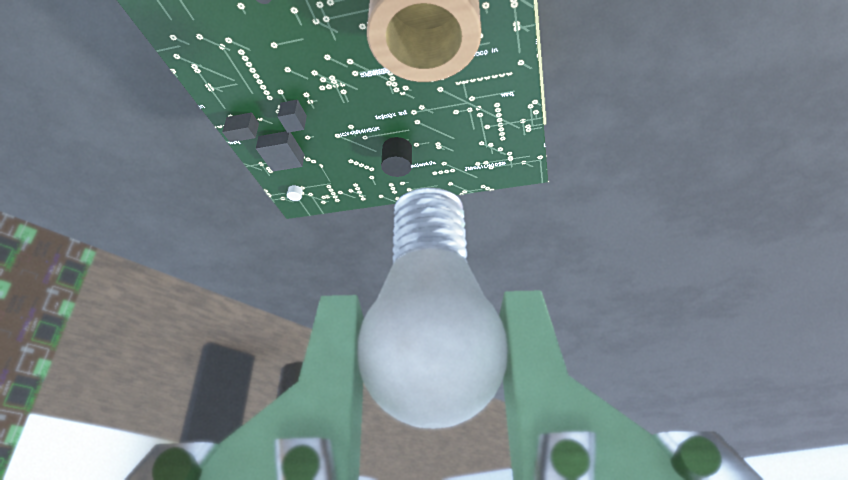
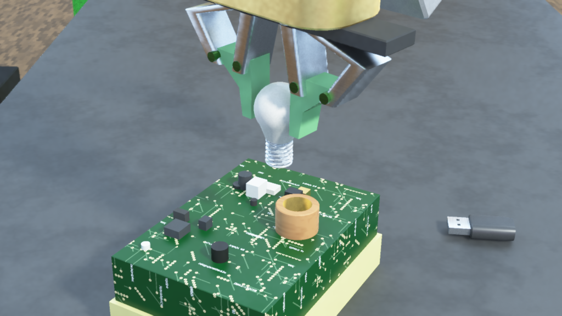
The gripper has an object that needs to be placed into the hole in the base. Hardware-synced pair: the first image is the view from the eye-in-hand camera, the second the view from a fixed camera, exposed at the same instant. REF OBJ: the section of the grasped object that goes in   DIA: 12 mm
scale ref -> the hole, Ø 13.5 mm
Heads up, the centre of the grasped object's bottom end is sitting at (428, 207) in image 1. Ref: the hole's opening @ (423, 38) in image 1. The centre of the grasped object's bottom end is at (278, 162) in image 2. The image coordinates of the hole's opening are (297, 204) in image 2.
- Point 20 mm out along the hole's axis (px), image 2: (298, 165)
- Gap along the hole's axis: 27 mm
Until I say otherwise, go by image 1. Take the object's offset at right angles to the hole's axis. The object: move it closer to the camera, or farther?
Closer
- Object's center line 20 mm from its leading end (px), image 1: (431, 314)
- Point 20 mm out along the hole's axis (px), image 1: (422, 118)
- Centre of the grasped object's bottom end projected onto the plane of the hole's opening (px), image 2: (278, 215)
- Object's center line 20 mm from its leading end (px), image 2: (279, 120)
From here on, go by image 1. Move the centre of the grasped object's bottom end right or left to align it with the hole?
Left
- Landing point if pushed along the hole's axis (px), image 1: (429, 98)
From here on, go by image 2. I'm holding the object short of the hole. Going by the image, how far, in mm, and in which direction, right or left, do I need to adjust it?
9 mm, right
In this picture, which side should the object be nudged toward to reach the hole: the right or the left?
It should be nudged toward the right.
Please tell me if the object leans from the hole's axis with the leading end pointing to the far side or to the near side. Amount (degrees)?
2° to the far side
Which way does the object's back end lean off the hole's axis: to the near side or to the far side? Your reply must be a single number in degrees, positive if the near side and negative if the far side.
2
